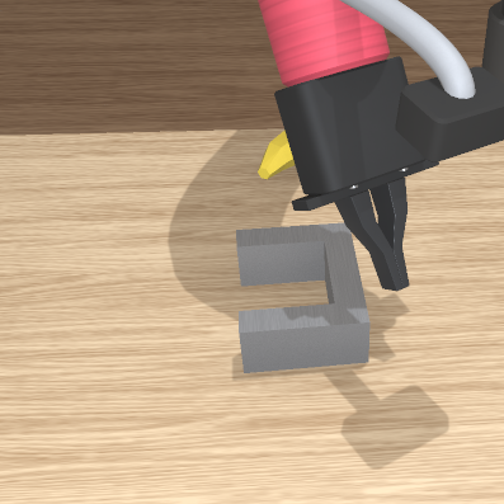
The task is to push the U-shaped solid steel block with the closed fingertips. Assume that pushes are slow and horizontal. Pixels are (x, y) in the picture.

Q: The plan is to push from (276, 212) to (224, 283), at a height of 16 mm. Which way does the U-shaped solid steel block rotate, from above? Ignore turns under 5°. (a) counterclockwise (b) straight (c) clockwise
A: a
